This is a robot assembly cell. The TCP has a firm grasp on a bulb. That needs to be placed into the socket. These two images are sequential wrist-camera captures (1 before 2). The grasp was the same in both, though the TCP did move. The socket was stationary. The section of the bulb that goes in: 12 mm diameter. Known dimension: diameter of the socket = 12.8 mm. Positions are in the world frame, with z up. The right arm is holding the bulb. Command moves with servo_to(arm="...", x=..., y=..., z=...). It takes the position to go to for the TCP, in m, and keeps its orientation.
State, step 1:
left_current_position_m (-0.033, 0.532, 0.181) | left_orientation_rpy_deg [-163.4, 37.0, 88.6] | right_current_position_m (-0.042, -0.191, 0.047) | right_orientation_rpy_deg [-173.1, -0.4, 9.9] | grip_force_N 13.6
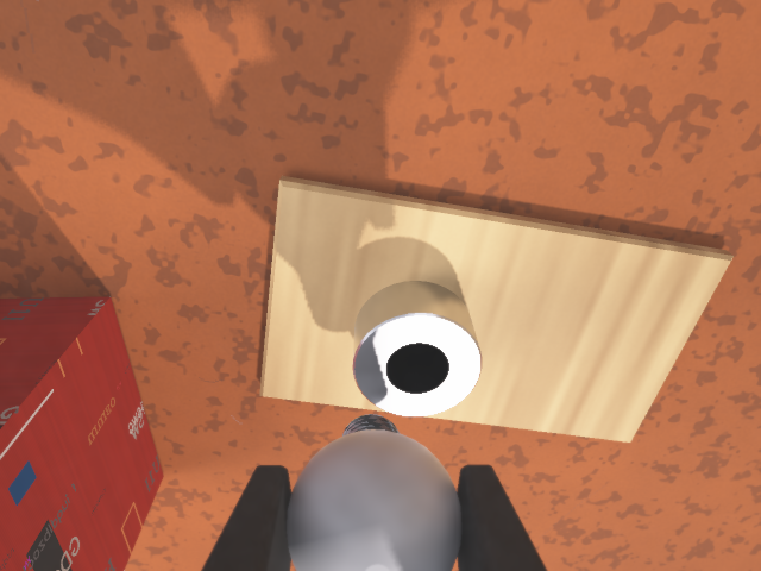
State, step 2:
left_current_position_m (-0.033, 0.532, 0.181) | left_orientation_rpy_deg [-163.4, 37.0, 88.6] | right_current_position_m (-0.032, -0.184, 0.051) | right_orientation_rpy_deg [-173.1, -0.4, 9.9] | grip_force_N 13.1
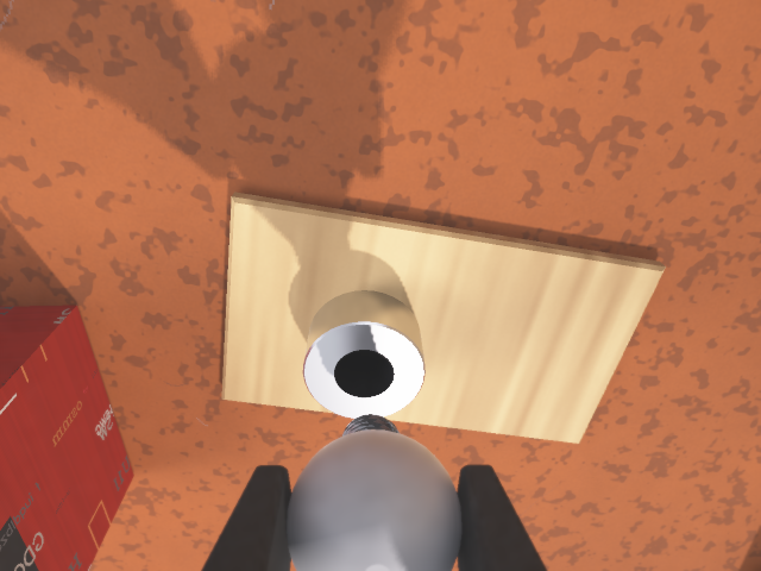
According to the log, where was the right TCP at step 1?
(-0.042, -0.191, 0.047)

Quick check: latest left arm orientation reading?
[-163.4, 37.0, 88.6]
